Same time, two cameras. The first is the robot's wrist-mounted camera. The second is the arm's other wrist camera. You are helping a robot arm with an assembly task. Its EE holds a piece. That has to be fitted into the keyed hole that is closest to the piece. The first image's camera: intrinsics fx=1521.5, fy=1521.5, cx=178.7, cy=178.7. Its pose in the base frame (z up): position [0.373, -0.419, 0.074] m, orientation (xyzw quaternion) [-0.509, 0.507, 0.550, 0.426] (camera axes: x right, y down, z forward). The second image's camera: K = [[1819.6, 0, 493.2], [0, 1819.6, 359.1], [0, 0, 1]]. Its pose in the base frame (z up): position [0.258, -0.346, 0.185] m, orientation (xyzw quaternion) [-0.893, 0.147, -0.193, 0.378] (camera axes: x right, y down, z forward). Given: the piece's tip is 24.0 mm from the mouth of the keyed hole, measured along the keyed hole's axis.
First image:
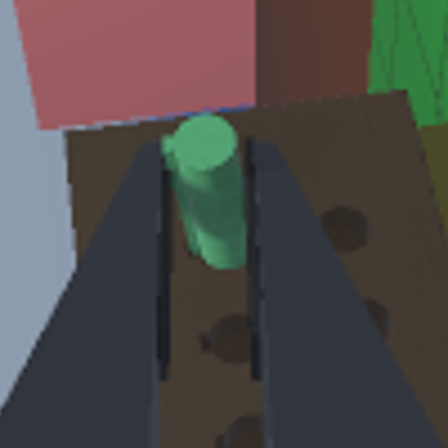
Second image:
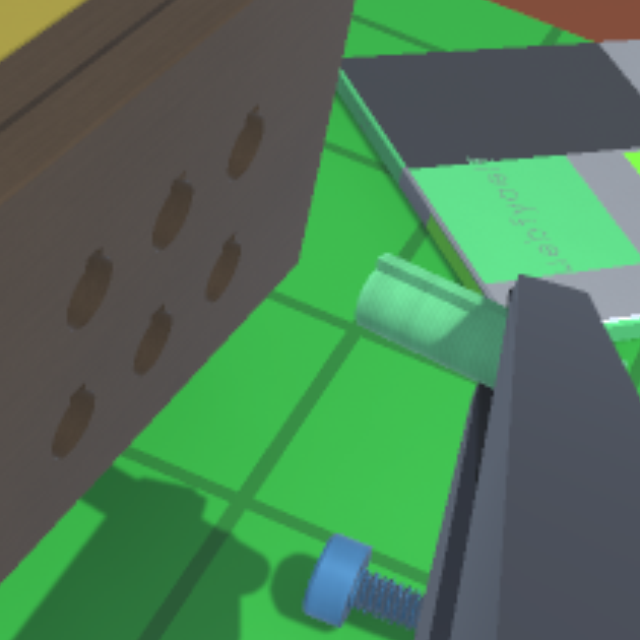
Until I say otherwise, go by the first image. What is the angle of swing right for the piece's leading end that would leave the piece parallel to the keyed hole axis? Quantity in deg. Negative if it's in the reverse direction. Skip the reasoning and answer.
-5
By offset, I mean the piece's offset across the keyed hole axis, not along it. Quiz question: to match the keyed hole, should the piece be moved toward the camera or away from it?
Toward it
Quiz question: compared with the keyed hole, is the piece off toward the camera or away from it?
Away from it
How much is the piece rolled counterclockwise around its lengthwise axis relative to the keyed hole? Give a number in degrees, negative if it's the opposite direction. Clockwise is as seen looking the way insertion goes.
-7
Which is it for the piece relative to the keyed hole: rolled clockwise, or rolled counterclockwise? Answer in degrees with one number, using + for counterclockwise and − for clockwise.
-7
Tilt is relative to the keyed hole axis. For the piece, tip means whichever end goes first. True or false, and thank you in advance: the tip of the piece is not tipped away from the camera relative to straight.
False
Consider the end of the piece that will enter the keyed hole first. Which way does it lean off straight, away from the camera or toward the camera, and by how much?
Away from the camera, 7°
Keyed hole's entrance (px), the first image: (237, 338)
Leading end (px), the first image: (227, 244)
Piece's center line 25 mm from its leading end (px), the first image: (208, 157)
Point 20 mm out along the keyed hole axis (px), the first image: (235, 268)
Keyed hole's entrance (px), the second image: (172, 215)
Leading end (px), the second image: (374, 294)
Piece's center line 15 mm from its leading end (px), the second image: (494, 350)
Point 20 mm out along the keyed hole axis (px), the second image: (333, 291)
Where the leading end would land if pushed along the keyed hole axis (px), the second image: (180, 204)
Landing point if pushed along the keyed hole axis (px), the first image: (230, 330)
